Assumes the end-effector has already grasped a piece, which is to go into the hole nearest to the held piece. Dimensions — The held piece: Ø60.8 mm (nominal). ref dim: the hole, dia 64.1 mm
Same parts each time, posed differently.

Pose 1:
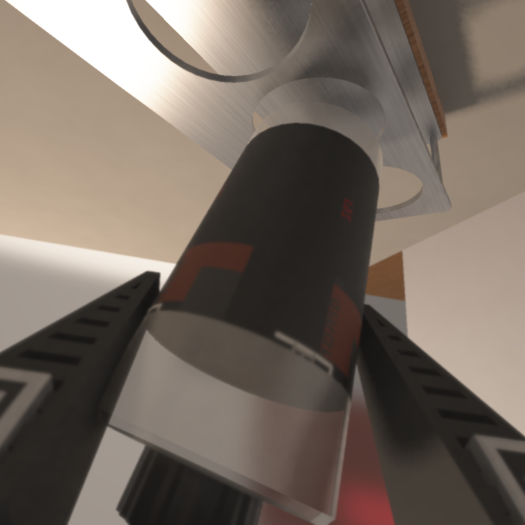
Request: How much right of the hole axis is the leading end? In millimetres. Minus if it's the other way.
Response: 0
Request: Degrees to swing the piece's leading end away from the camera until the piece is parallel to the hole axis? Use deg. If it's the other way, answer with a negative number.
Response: -17
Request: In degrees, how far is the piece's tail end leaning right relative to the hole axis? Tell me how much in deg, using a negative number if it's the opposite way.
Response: -10
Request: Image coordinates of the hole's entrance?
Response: (315, 129)

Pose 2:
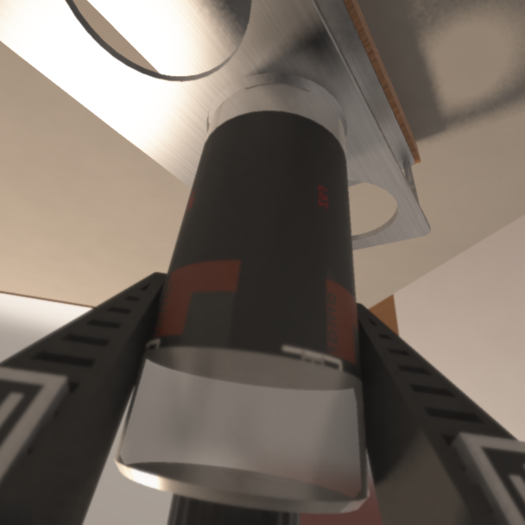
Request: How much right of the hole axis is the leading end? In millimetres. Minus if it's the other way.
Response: 0
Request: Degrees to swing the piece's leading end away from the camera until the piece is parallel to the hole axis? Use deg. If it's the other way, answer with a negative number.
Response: 0
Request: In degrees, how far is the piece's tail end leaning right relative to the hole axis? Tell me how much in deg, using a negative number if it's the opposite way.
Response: 0
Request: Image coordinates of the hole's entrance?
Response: (275, 137)

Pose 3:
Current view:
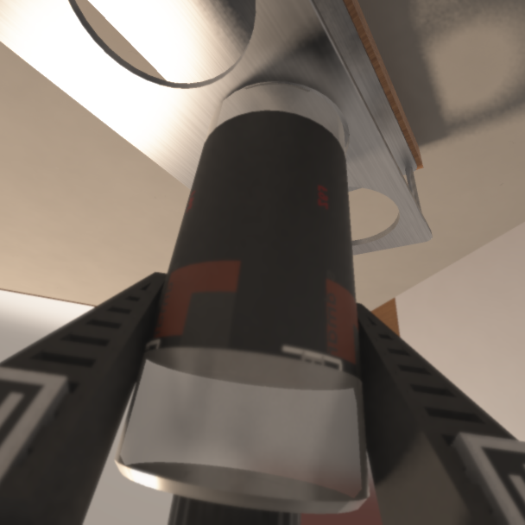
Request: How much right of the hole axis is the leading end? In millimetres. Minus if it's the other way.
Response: -1
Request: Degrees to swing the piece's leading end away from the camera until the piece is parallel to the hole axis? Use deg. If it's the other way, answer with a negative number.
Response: 0
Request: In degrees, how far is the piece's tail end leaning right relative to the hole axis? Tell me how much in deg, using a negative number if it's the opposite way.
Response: 1
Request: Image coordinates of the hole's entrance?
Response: (277, 143)

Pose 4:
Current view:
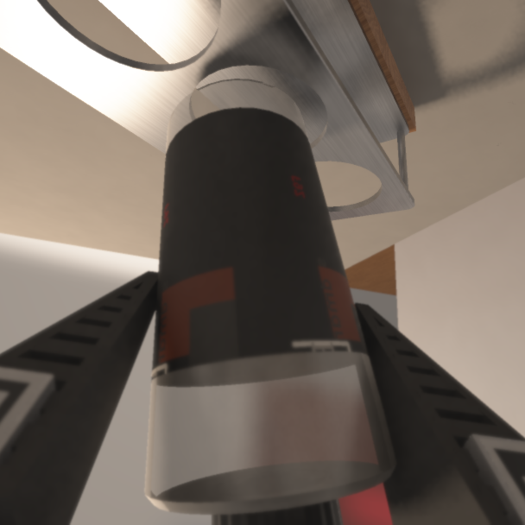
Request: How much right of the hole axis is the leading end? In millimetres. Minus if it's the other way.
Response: -8
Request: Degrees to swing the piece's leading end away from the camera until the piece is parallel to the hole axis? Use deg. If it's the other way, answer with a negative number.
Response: -11
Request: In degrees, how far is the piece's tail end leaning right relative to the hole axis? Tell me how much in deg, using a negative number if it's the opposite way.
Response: 12
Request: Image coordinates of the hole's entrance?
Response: (257, 122)

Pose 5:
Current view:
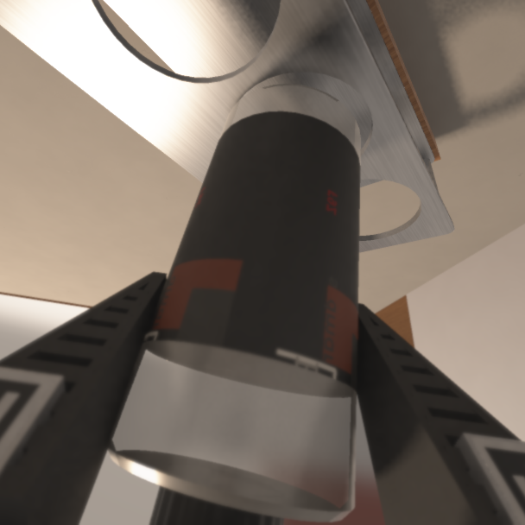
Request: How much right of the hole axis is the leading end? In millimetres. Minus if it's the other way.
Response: -4
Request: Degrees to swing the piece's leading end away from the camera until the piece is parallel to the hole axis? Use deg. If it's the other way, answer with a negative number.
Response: 0
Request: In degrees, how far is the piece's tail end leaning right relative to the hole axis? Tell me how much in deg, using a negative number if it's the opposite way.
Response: -5
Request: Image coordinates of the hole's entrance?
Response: (298, 136)
